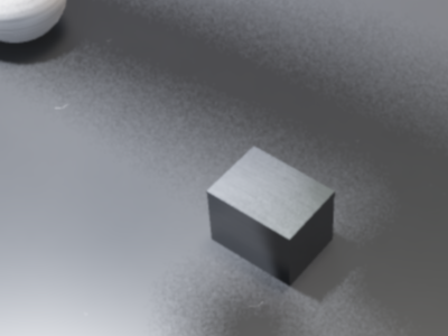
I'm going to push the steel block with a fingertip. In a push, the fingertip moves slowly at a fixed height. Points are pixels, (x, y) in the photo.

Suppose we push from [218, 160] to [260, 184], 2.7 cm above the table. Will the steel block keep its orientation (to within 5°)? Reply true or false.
false
